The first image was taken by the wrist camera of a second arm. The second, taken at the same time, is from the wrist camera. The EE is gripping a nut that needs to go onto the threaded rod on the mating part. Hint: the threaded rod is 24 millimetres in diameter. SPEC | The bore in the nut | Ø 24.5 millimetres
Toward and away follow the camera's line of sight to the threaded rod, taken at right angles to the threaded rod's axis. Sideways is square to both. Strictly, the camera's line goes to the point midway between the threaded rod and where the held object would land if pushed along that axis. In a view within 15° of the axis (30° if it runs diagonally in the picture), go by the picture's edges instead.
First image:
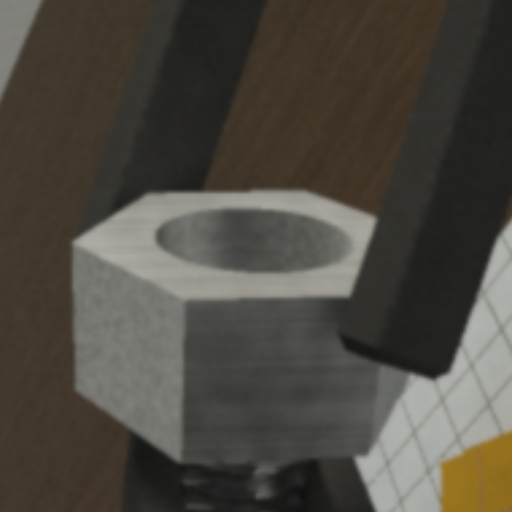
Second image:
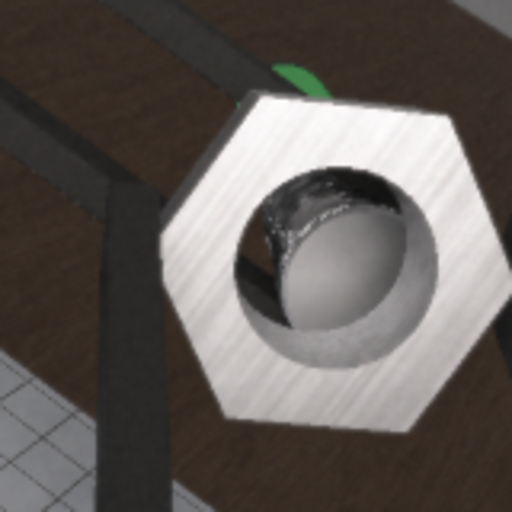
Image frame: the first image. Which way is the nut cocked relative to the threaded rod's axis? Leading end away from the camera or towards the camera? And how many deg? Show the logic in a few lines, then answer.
If it were straight, the nut would be seen about 66° from end-on
It's seen about 63° from end-on
Its back end leans 66 - 63 = 3° towards the camera, so its leading end points away from the camera
Final answer: 3 degrees away

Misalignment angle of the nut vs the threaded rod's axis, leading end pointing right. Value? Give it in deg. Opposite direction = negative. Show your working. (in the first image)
Leading end at [247, 386]
20 mm back along its center line: [254, 240]
If it were straight, that would be at [267, 239]
The difference has a component of 12.9 px left
At about 8.16 px/mm, that's 12.9 / 8.16 = 1.6 mm
Its back end leans asin(1.6 / 20) = 5° that way, so its leading end points right
Final answer: 5

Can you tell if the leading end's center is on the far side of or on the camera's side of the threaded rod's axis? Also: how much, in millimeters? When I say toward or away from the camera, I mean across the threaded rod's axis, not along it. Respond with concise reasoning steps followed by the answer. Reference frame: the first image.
The first image: leading end at [247, 386], threaded rod at [243, 401]
The second image: leading end at [316, 242], threaded rod at [362, 287]
Let g be the gap along the axis, d the offset away from the first image's camera, and s the offset to the right in the first image
s ≈ 0.2 mm
In the first image it looks 2.1 mm out along the axis: 0.91 g + 0.42 d = 2.1
In the second image it looks -8.0 mm out along the axis: 0.31 g + 0.92 d + 0.25 s = -8.0
Solving: g = 7.5 mm, d = -11.3 mm
Final answer: 11.3 mm to the camera's side
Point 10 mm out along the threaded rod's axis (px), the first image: [252, 337]
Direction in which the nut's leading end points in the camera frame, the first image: [0.02, 0.86, 0.50]
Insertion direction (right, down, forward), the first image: [-0.06, 0.88, 0.47]
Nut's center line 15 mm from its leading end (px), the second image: [331, 261]
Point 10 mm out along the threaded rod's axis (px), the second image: [372, 308]
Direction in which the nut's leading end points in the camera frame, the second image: [0.01, -0.14, 0.99]
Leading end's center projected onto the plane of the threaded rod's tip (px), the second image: [311, 228]
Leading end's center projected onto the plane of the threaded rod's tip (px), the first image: [239, 437]

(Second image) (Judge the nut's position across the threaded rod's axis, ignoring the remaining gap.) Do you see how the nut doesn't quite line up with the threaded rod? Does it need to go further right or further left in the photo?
It needs to go further right.

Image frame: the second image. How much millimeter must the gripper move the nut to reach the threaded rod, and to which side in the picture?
3.5 mm to the right
